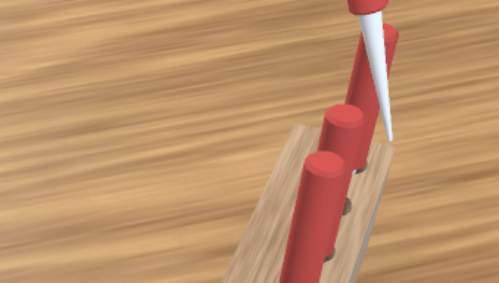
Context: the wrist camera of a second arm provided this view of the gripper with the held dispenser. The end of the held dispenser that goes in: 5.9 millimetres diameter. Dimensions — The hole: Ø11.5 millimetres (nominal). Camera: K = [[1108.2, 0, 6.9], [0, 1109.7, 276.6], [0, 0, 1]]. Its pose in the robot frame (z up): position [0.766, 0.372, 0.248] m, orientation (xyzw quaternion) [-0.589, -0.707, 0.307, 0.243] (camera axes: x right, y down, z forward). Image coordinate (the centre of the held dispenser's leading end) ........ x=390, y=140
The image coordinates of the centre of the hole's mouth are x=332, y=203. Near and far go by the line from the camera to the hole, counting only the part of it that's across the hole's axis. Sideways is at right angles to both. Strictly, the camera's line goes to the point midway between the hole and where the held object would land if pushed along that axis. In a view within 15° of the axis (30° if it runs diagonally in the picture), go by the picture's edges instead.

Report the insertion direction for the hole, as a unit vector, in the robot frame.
[0.00, 0.00, -1.00]
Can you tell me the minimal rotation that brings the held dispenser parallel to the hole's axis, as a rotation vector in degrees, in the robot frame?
[-19, 14, 0]
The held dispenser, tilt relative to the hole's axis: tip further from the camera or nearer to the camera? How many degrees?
Nearer, 11 deg
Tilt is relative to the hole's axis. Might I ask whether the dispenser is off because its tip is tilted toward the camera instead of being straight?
Yes
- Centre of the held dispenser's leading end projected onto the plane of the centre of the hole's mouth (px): x=371, y=208
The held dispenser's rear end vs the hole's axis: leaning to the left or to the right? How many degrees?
Left, 21 deg
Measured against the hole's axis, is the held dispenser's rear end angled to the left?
Yes
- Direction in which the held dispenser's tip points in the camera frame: [0.29, 0.86, 0.42]
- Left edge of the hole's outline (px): x=312, y=199
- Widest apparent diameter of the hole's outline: 41 px
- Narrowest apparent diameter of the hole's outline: 25 px
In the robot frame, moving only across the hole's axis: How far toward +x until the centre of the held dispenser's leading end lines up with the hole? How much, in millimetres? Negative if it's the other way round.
0
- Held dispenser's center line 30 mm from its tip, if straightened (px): x=416, y=44
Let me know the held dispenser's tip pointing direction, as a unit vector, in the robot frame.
[0.23, 0.33, -0.92]
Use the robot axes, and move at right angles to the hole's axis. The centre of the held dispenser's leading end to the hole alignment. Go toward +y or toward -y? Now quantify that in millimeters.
-y, 11 mm
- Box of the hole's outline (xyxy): [311, 191, 352, 216]
